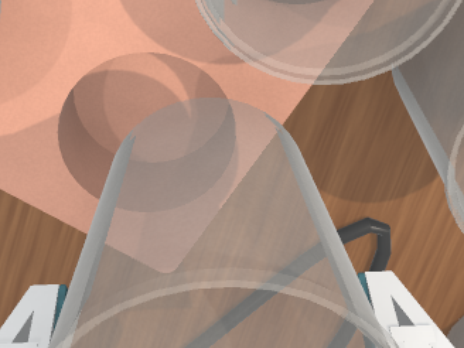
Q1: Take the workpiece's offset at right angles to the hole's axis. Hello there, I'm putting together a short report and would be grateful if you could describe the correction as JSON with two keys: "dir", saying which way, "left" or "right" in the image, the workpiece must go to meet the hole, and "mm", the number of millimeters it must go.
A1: {"dir": "left", "mm": 15.0}

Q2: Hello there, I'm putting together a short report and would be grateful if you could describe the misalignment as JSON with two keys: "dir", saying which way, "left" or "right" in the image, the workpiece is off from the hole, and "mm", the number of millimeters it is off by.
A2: {"dir": "right", "mm": 15.0}

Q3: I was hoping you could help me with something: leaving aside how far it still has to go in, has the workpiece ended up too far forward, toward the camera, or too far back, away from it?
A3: forward

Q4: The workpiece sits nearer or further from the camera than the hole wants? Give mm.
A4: Nearer, 2.8 mm.
